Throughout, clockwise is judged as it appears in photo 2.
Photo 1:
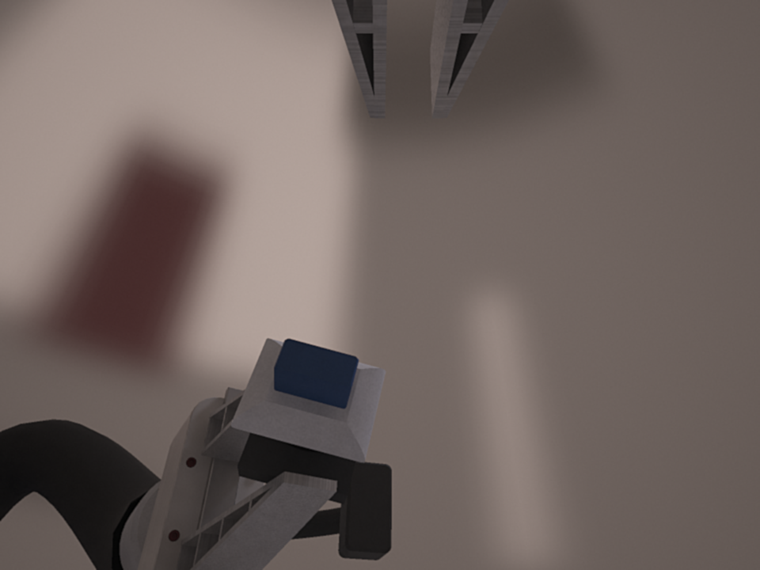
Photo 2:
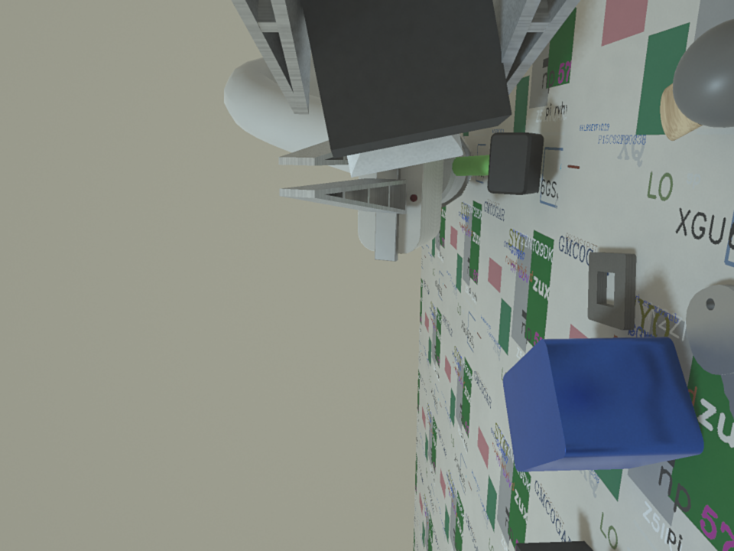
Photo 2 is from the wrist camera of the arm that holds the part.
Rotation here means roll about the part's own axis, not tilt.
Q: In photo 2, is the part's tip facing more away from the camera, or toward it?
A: away
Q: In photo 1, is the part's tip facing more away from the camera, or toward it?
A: toward
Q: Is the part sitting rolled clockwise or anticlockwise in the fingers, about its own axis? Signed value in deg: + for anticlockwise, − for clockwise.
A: 11
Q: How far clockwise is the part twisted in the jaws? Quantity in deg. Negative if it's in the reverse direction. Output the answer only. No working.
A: -11
